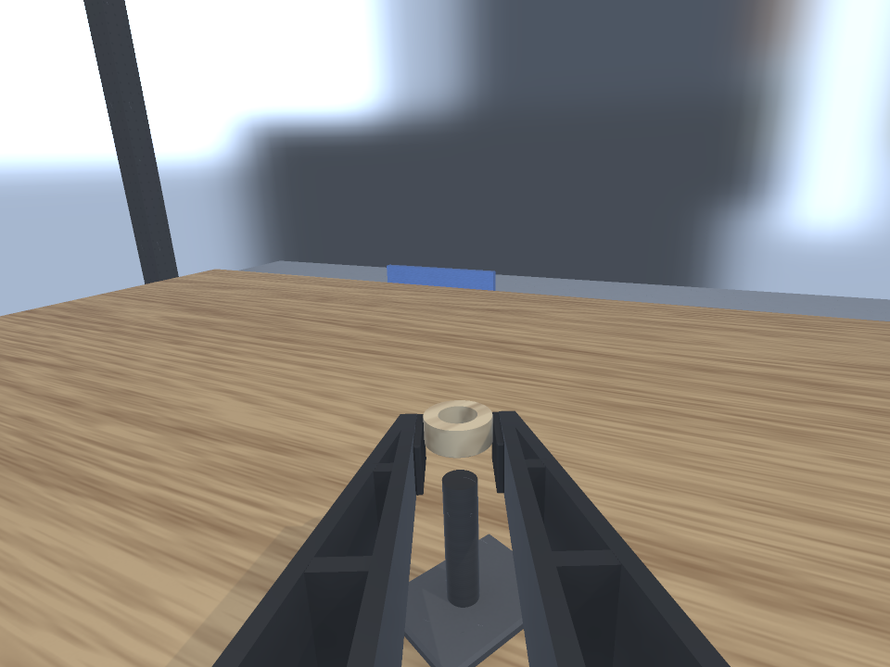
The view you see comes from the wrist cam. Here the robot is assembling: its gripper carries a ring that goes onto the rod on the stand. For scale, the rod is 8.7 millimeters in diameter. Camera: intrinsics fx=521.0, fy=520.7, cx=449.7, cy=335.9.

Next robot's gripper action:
It's lined up and straight, so slide it straight on.
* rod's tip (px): (459, 479)
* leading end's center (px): (458, 440)
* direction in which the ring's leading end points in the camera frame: [0.03, 0.95, 0.30]
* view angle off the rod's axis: 57 deg
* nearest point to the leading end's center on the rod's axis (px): (458, 440)
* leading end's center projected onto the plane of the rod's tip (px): (459, 479)
